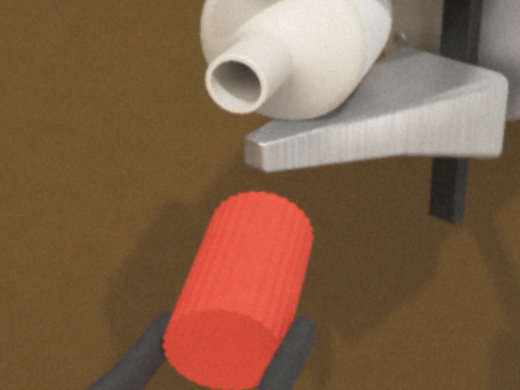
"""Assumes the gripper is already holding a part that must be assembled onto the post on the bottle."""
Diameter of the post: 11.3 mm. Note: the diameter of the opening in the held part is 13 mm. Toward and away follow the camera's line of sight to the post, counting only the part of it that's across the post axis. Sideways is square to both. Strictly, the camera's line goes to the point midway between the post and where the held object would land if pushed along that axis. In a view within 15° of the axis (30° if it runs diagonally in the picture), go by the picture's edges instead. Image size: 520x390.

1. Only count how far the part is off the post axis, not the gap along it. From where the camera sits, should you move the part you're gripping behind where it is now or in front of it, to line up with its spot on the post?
In front

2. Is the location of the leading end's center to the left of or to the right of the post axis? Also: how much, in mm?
21 mm right

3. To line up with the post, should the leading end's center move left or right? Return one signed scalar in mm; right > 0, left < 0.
-21

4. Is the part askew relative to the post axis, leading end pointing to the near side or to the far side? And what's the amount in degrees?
3° to the near side

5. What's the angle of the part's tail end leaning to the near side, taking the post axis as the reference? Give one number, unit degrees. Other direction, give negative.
-3

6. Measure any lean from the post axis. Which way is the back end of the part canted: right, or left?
It's canted right.
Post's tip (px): [236, 84]
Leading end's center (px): [262, 231]
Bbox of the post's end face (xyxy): [205, 54, 266, 114]
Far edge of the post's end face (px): [219, 105]
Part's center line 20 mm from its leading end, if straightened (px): [224, 287]
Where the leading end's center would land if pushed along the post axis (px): [269, 222]
